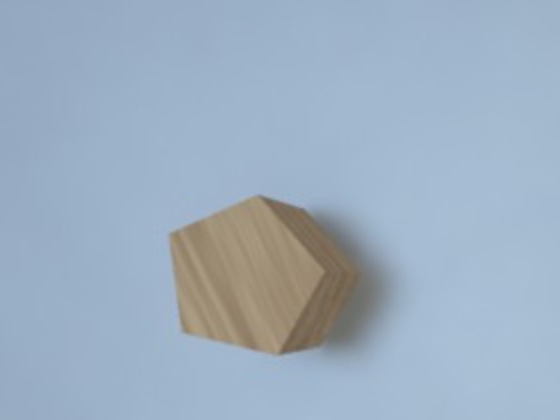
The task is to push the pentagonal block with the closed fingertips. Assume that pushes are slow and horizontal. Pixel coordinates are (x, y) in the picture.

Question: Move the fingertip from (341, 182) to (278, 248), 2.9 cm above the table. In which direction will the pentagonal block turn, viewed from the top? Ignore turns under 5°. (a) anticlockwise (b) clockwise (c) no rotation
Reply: c
